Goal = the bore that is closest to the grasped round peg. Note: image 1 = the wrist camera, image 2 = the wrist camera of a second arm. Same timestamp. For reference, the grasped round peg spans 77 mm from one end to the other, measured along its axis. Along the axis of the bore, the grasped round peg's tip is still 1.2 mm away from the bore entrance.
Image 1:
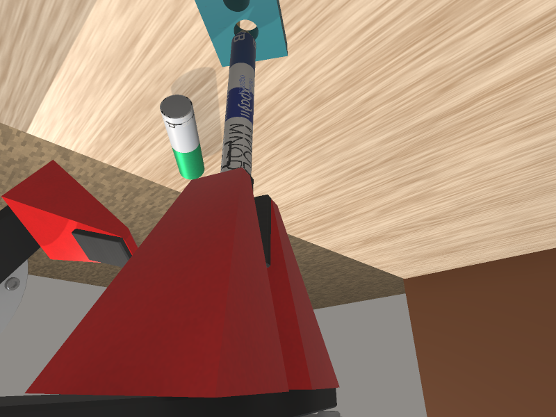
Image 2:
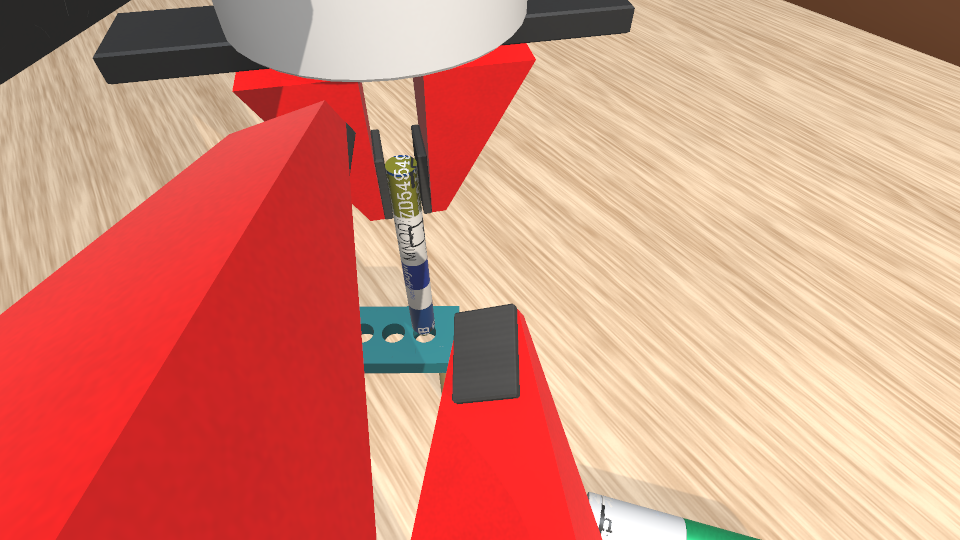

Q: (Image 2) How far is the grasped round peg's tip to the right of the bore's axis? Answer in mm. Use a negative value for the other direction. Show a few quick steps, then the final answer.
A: Tip at (424,332), bore at (424,332)
Gap along the axis ≈ 1.2 mm
Pushed straight in, it lands at (424,334)
Its miss has a component of 0.0 px to the right
Scale that way ≈ 2.66 px/mm
Offset = 0.0 / 2.66 = 0.0 mm
Answer: 0.0
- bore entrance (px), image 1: (246,31)
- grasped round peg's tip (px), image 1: (244,34)
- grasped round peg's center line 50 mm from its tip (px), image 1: (237,149)
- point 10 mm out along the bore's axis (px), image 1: (245,50)
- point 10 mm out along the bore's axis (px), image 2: (422,316)
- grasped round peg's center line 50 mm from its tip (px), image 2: (411,237)
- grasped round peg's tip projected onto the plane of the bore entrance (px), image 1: (244,32)
